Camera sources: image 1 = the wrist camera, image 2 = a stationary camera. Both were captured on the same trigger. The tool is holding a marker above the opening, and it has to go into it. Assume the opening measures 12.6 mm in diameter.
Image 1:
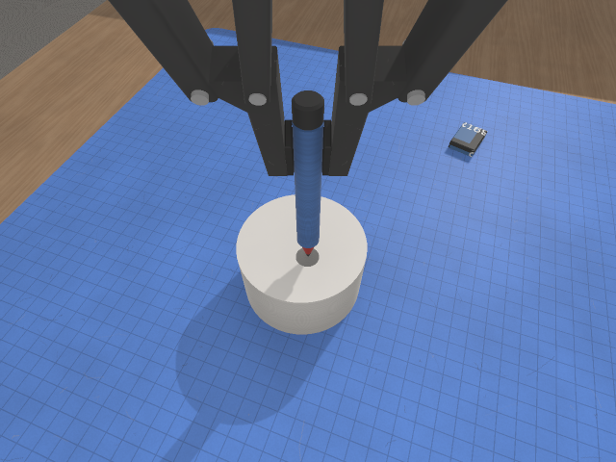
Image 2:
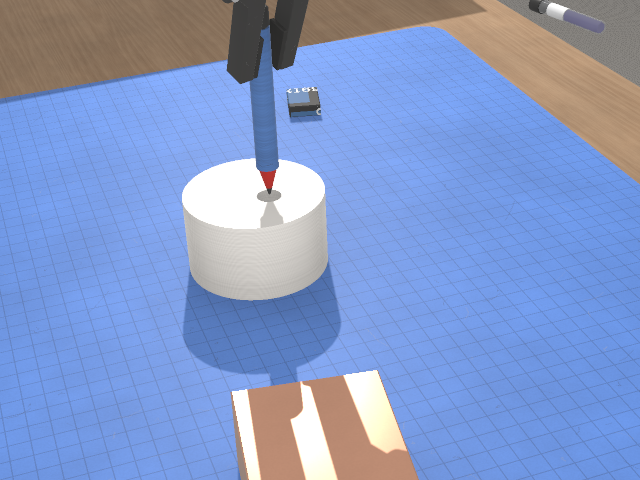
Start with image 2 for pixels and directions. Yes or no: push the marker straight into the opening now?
Yes. It's lined up and straight, so guide it straight in.
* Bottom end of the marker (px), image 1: (308, 255)
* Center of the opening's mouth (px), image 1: (307, 256)
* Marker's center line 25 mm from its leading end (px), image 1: (308, 227)
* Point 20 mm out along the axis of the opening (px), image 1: (307, 234)
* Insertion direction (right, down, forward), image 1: [0.00, 0.59, 0.81]
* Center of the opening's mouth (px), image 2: (269, 195)
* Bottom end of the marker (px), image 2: (269, 193)
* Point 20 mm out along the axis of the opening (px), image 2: (266, 160)
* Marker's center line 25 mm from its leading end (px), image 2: (266, 148)
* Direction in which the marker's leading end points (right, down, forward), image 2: [0.04, 0.85, 0.53]
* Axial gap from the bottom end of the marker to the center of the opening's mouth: 1.0 mm
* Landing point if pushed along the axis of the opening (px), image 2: (269, 195)
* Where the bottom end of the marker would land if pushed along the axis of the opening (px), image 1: (308, 256)
